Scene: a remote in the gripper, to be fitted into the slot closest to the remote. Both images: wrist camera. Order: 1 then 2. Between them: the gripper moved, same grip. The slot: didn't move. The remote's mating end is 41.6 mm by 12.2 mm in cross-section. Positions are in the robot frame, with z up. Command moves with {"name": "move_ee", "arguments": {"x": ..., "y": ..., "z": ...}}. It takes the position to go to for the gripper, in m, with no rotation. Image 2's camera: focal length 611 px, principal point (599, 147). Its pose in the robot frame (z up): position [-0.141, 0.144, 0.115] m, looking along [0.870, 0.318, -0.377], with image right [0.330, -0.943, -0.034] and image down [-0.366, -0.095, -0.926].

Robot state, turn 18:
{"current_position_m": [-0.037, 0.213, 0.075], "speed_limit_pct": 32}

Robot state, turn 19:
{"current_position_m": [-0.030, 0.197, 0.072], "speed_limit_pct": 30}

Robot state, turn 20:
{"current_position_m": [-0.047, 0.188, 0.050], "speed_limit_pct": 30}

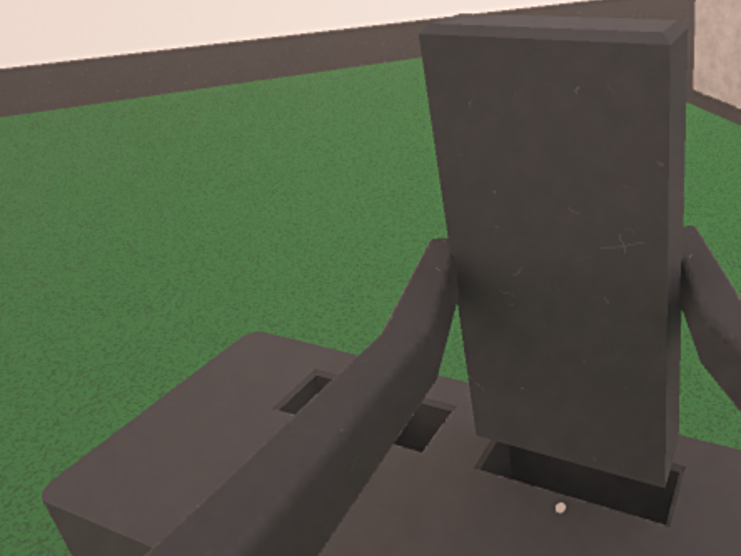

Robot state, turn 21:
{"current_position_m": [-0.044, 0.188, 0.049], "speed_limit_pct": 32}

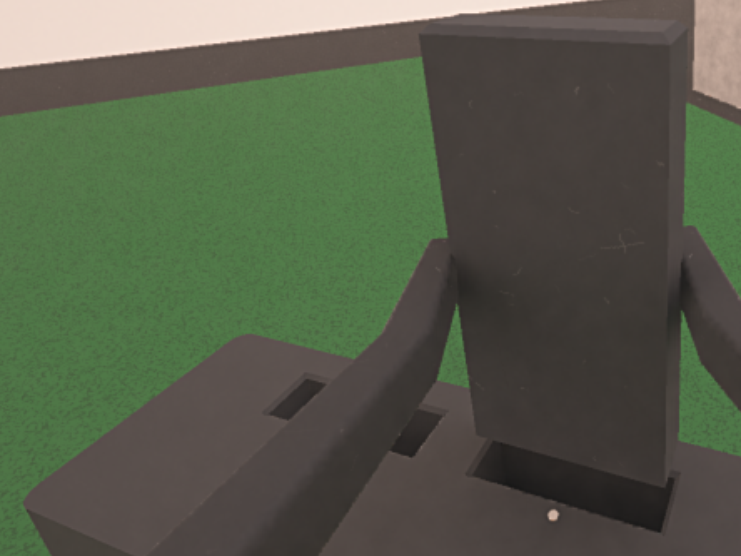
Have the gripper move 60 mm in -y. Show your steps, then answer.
Now at [-0.044, 0.188, 0.049]
Move by [0.000, -0.060, 0.000]
x: -0.044 + 0.000 = -0.044
y: 0.188 - 0.060 = 0.128
z: 0.049 + 0.000 = 0.049
Final answer: {"name": "move_ee", "arguments": {"x": -0.044, "y": 0.128, "z": 0.049}}

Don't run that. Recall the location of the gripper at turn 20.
[-0.047, 0.188, 0.050]
